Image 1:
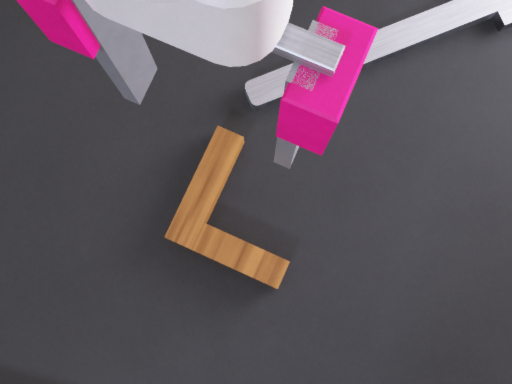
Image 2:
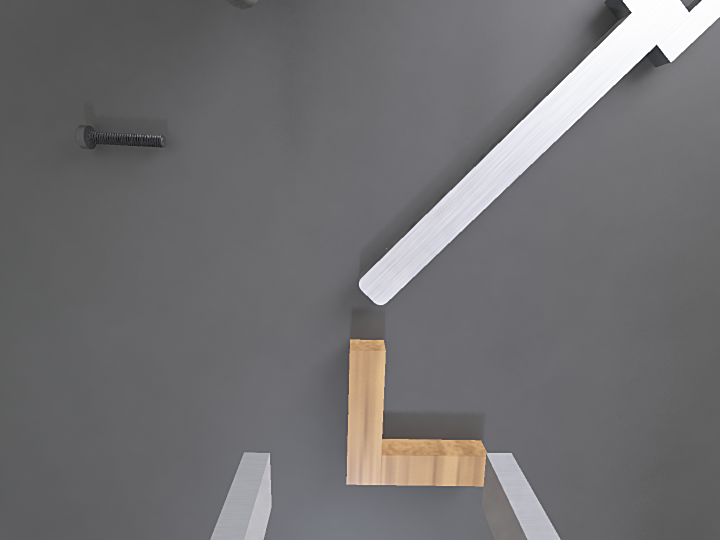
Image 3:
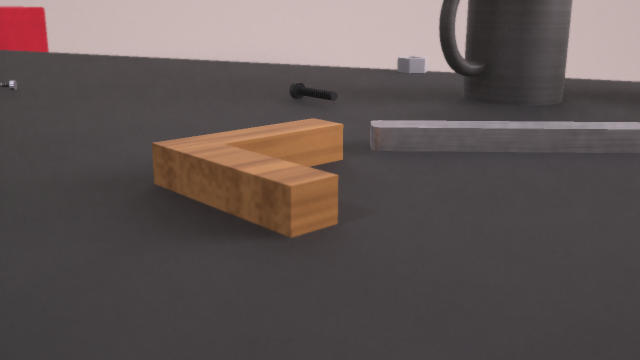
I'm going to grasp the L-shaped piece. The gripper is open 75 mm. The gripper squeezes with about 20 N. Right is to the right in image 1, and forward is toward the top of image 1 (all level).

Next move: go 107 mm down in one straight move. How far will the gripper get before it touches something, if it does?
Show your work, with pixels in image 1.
Path of the gripper's tip: (214, 114) to (225, 158)
Height above the table: 98 mm to -9 mm
After 98 mm, a finger hits the table at (269, 192).
Answer: About 98 mm
